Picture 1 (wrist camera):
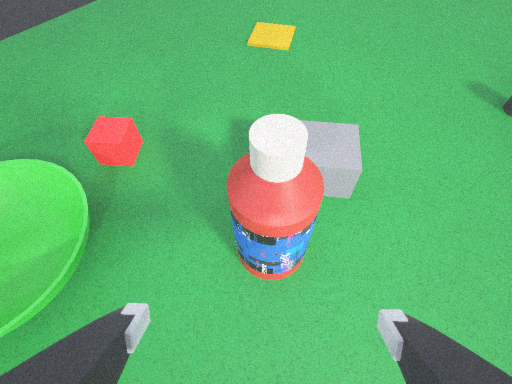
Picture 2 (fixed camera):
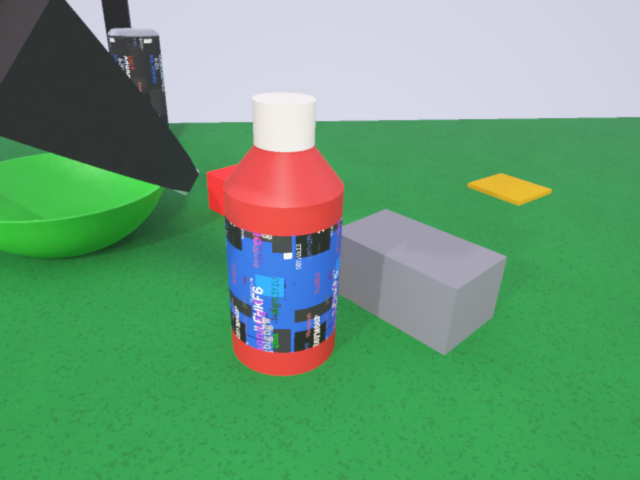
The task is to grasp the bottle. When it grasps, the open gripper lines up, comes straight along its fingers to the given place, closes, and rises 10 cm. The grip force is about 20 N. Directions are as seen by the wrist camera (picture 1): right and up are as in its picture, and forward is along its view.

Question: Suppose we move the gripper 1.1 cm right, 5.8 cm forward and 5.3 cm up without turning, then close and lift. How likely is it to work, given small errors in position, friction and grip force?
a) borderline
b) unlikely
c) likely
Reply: a

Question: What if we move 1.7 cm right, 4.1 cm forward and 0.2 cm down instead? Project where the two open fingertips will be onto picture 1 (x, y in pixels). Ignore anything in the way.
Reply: (215, 282) and (377, 286)

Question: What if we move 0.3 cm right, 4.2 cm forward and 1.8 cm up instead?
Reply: (187, 242) and (348, 245)

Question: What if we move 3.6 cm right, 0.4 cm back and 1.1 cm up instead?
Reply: (252, 283) and (491, 288)

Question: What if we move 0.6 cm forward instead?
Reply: (156, 305) and (370, 310)
